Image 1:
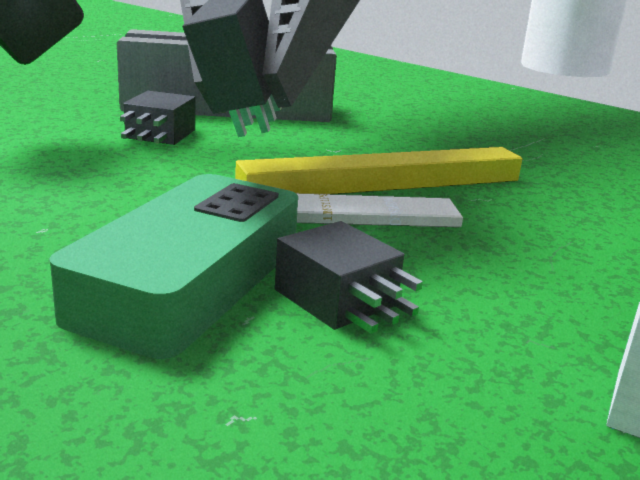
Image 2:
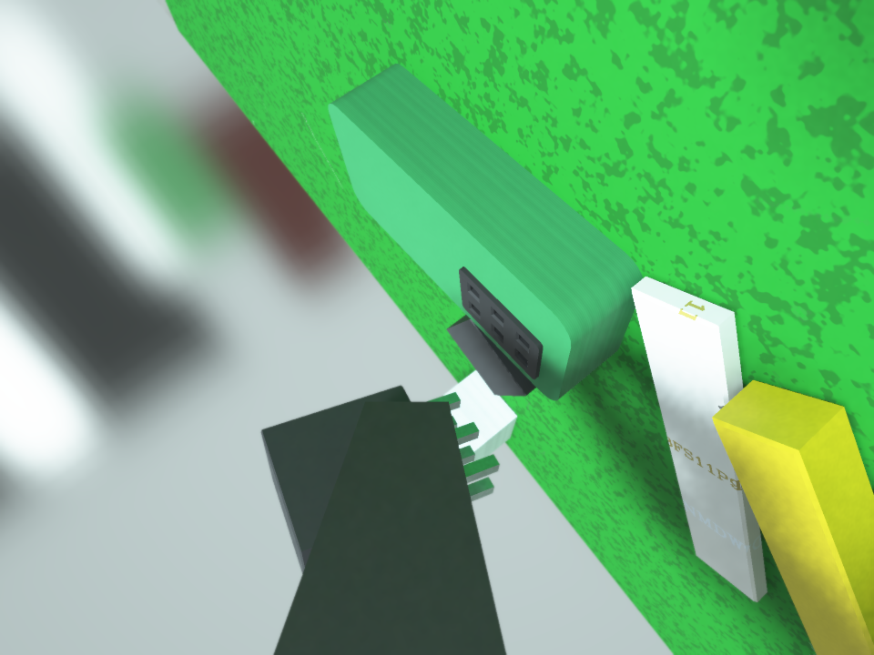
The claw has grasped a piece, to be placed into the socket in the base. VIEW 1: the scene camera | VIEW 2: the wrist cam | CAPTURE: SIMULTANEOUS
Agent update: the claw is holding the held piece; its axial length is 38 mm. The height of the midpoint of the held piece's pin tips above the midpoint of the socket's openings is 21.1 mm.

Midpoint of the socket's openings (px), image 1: x=237, y=199
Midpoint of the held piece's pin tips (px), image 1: x=260, y=121
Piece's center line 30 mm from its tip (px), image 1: x=230, y=32
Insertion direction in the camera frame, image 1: [-0.07, 0.91, 0.42]
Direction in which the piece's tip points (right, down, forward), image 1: [0.26, 0.81, 0.52]
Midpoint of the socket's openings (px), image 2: x=497, y=325
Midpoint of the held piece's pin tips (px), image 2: x=473, y=441
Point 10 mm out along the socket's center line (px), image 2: x=462, y=352
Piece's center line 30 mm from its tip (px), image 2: x=328, y=494
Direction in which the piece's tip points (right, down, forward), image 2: [0.90, -0.26, 0.33]
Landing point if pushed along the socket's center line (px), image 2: x=552, y=377
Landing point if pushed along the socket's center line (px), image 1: x=258, y=182
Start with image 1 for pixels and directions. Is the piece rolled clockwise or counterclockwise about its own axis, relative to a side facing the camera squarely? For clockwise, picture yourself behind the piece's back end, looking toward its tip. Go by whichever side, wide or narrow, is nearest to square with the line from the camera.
Clockwise
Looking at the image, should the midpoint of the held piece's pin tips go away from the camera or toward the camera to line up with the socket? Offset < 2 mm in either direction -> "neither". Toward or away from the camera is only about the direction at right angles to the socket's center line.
Toward
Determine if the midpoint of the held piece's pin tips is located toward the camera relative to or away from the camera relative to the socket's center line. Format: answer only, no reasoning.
Away
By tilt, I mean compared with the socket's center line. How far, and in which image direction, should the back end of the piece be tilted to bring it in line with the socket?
20° to the right
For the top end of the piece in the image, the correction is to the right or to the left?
right
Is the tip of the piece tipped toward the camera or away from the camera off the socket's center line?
Away
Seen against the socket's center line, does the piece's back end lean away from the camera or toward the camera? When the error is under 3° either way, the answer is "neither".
Toward
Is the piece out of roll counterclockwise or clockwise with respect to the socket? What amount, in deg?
Counterclockwise, 11°
